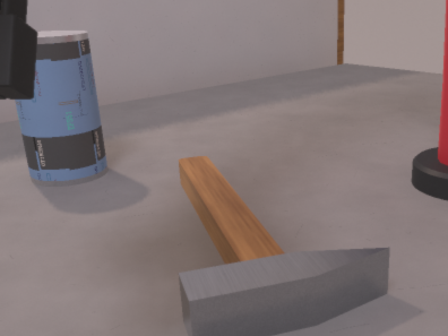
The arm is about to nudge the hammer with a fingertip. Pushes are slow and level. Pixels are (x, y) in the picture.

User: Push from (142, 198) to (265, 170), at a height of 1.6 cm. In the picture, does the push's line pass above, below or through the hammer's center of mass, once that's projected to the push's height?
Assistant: Above it

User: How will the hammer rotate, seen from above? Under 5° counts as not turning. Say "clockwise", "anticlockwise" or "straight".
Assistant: clockwise
